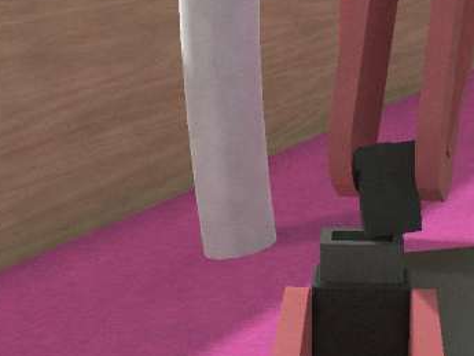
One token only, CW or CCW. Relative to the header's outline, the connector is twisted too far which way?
CCW
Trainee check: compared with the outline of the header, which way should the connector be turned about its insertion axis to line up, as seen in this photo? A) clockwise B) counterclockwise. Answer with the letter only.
A
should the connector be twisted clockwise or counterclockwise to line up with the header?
clockwise
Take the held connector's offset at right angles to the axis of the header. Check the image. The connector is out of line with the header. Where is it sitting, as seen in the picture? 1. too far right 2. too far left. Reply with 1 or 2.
1
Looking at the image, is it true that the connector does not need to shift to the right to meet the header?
Yes
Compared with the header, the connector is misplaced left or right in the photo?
Right
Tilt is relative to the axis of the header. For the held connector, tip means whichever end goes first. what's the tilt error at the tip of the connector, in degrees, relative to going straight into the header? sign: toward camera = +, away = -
-8°
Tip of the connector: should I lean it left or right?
Left.
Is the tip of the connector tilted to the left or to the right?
The tip is tilted to the right.
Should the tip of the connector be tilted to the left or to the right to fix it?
The tip should be tilted to the left.
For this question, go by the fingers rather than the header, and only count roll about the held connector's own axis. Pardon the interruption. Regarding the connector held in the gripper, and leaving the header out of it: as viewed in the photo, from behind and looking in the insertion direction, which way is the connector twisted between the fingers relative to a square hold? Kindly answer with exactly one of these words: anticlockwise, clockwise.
anticlockwise
